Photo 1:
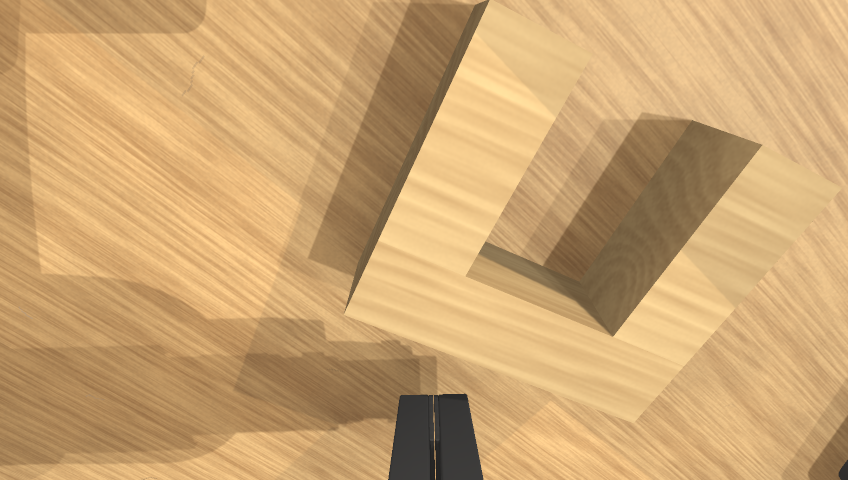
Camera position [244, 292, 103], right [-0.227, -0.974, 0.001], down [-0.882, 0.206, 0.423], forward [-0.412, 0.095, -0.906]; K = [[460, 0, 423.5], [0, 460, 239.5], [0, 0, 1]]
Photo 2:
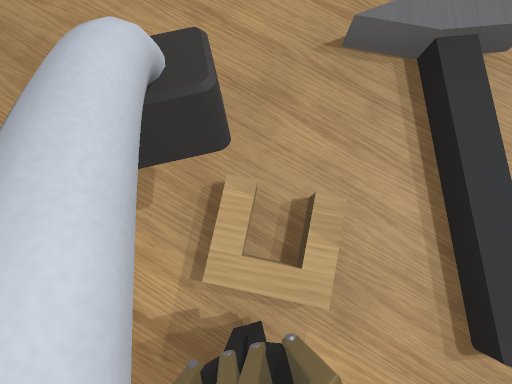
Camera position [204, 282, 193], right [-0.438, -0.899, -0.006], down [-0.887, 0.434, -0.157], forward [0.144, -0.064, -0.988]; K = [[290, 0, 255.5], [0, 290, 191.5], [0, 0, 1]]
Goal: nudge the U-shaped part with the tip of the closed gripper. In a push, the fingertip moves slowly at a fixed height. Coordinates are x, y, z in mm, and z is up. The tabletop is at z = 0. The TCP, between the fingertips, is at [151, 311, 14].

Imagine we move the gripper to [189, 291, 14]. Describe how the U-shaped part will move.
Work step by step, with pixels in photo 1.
The push goes from [434, 426] to [484, 288].
In photo 1, it goes mostly up.
The center of mass is at [548, 249]. Projected to the push's height, it's at [551, 254].
The push's line passes left of the center of mass.
Pushing up, left of the center of mass, turns it clockwise.
Answer: It slides, and turns clockwise by about 10° (seen from above).
